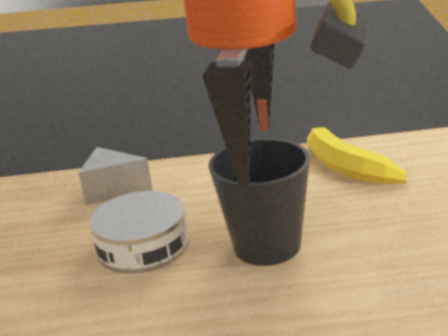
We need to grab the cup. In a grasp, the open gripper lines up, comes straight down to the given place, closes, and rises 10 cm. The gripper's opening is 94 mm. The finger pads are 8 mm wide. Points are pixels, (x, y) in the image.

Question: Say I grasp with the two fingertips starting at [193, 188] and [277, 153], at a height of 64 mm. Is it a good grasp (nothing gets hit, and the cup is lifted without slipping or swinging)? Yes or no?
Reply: No
